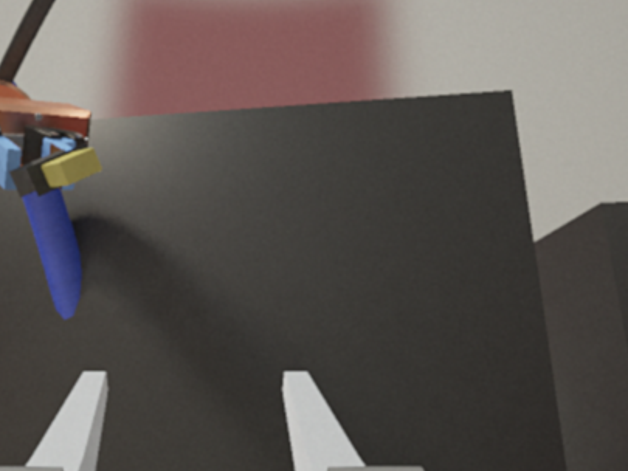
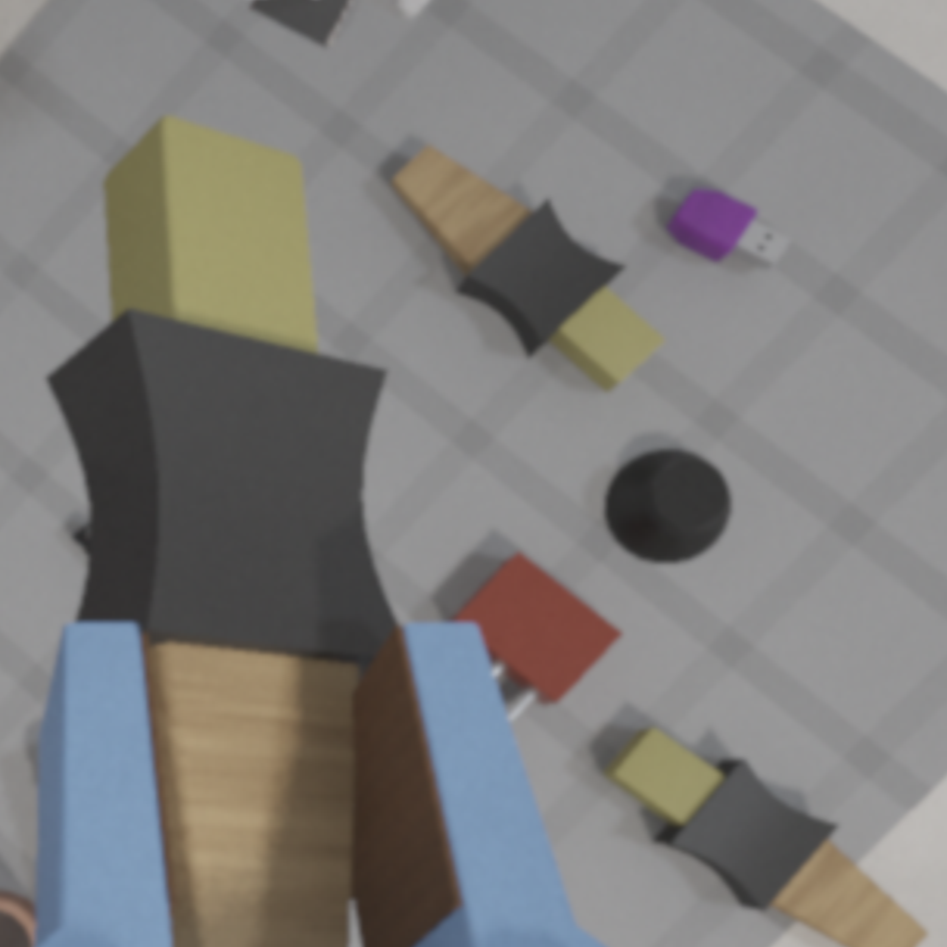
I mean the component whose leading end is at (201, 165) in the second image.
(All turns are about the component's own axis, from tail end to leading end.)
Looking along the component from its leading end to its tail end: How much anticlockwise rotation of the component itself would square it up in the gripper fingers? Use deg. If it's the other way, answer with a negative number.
-24.2
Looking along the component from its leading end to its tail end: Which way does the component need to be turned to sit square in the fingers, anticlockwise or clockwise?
Clockwise
